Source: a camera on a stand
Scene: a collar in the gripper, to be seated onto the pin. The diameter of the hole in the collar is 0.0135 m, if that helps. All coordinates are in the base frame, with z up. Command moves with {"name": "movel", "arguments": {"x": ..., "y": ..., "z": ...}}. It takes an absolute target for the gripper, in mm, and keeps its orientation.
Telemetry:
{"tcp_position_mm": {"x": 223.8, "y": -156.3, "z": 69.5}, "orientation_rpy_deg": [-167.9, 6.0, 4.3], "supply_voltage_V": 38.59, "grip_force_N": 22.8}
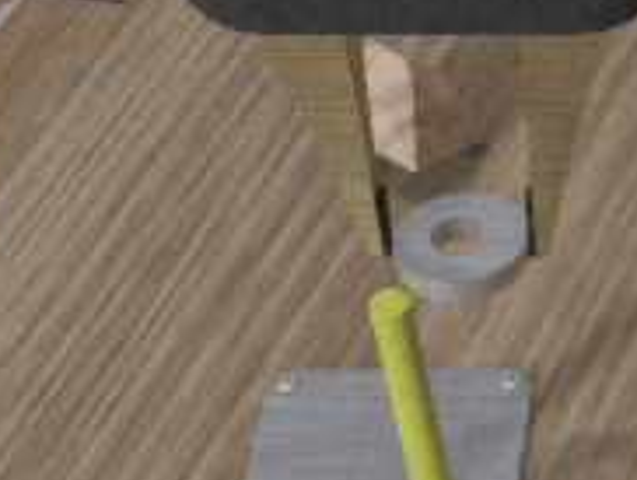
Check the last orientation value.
[-167.9, 6.0, 4.3]

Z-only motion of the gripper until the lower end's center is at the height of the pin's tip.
{"name": "movel", "arguments": {"x": 223.8, "y": -156.3, "z": 67.8}}

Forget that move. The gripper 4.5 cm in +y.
{"name": "movel", "arguments": {"x": 223.8, "y": -111.3, "z": 69.5}}
